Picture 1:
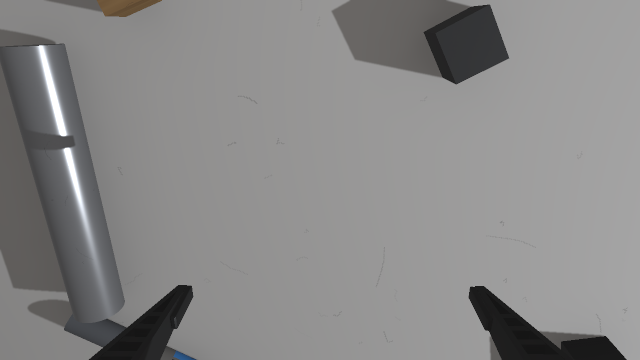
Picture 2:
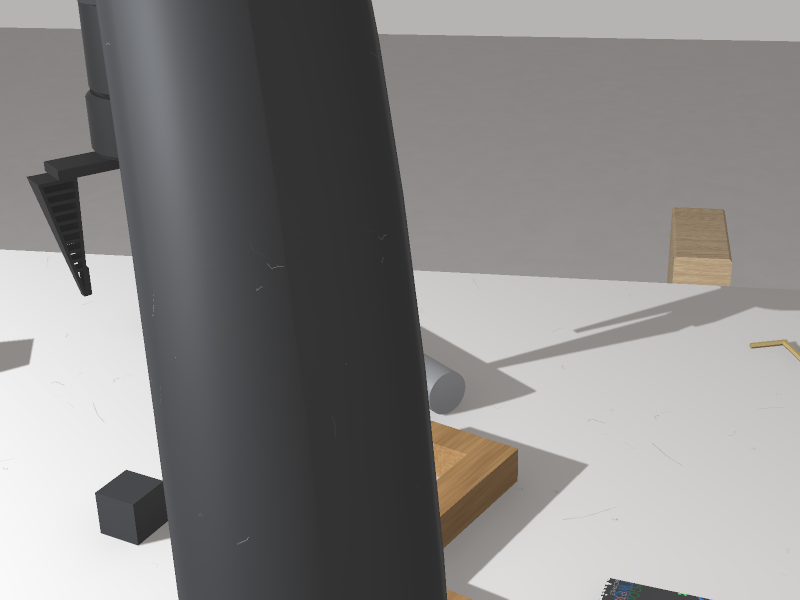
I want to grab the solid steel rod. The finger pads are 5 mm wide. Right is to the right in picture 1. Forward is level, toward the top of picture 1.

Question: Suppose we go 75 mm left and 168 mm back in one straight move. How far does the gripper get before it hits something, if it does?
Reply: All the way
